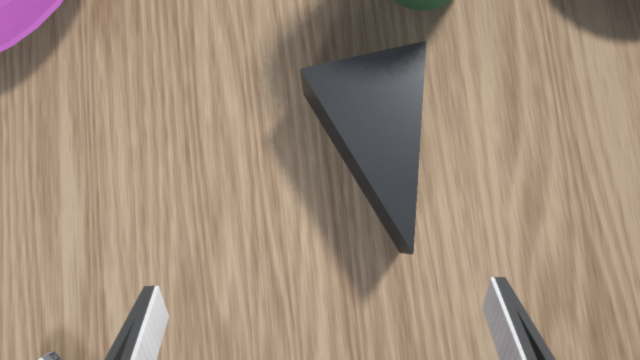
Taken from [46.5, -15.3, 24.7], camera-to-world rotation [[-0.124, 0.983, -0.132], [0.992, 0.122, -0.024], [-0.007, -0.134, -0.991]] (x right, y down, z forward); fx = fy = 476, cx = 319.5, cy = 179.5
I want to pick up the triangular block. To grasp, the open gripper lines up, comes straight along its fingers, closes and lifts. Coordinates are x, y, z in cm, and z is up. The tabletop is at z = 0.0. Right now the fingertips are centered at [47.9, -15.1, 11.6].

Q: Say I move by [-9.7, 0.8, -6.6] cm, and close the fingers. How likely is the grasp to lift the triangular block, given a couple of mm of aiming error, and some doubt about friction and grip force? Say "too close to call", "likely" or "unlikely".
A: unlikely

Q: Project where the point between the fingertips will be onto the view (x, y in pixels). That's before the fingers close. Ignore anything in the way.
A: [370, 53]
